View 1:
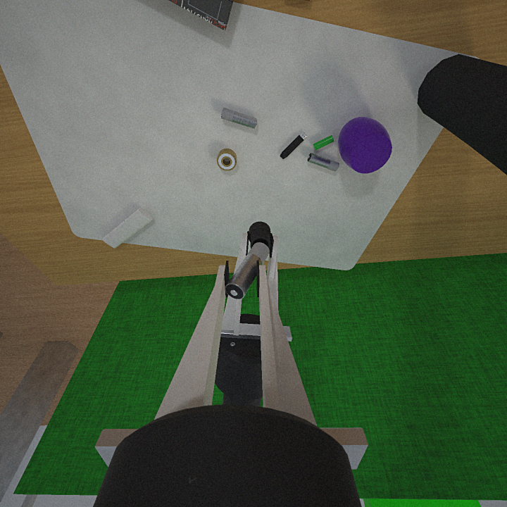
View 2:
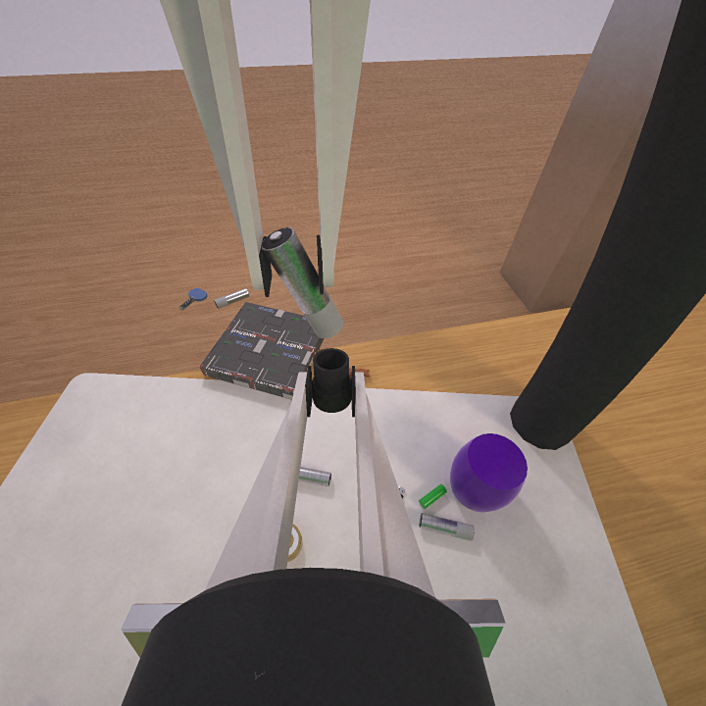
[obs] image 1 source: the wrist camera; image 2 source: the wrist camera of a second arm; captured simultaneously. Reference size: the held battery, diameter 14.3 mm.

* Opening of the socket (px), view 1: [260, 245]
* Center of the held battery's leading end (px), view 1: [261, 249]
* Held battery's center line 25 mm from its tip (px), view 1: [249, 268]
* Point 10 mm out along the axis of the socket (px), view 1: [260, 252]
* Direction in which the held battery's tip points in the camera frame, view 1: [0.38, -0.57, 0.73]
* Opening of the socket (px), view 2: [331, 359]
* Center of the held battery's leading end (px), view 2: [329, 327]
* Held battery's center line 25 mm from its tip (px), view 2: [306, 287]
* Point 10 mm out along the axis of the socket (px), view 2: [330, 343]
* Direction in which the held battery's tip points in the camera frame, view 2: [0.36, 0.63, 0.69]
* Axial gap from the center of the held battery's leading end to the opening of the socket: 15.1 mm
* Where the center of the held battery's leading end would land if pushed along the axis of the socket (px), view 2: [330, 352]
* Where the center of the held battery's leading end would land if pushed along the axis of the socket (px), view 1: [260, 240]
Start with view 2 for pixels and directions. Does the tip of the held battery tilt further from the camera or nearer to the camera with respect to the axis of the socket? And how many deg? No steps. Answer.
Further, 7°
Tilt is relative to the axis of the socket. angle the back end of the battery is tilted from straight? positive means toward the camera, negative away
+7°
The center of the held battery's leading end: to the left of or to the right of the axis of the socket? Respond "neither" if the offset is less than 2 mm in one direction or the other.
neither
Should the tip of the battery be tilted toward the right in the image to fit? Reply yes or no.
no
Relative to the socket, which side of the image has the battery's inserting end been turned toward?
Right
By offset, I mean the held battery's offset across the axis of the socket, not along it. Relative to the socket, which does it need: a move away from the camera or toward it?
toward
